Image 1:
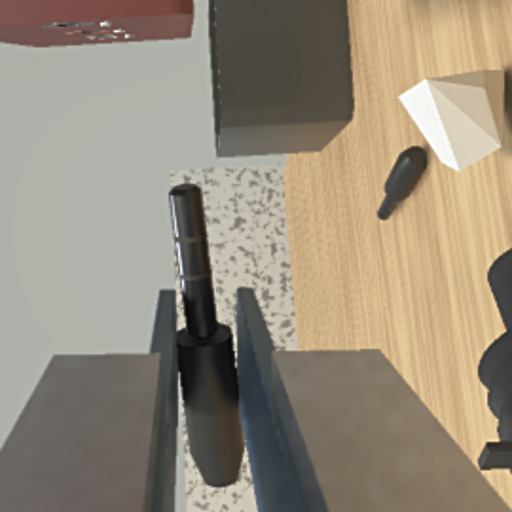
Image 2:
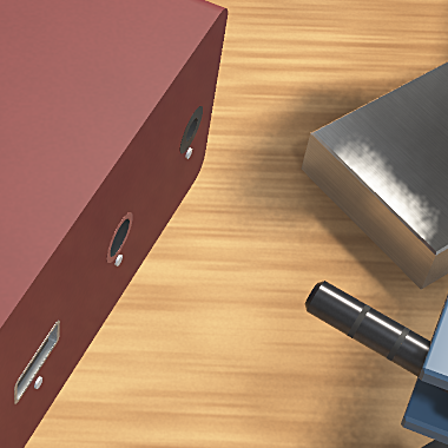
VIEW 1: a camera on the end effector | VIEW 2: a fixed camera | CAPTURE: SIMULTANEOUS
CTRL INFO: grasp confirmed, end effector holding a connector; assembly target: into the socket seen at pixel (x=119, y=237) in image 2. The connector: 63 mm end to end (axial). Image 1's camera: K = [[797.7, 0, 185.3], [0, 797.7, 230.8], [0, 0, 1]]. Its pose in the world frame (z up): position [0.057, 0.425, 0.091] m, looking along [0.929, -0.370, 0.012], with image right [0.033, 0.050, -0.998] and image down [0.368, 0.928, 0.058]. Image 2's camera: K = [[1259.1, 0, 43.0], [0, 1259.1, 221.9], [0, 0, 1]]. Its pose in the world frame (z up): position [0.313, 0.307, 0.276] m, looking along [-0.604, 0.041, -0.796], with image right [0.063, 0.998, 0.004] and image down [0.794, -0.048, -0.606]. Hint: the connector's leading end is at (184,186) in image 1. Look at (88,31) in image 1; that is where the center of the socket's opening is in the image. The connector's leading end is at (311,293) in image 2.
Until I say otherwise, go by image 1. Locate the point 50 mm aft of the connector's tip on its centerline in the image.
(214,423)

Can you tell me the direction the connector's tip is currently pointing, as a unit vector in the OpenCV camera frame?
[-0.12, -0.95, -0.29]

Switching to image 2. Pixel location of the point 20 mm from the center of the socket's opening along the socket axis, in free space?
(230,287)

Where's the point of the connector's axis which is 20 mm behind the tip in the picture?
(414,353)

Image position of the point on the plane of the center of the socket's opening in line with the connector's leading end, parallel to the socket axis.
(160,226)

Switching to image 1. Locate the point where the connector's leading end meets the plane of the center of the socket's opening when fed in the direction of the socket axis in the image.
(174,21)

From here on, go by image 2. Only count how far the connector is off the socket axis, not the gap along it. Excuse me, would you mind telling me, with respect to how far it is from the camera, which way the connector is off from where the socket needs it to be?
Too far from the camera

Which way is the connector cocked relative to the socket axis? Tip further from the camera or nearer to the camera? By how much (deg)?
0 deg

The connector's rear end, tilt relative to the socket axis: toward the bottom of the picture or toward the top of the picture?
down

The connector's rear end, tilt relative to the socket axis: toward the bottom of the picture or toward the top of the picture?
down

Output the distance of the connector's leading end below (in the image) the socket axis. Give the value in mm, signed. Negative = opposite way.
-4.6

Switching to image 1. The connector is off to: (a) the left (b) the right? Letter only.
b

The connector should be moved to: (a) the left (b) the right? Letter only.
a
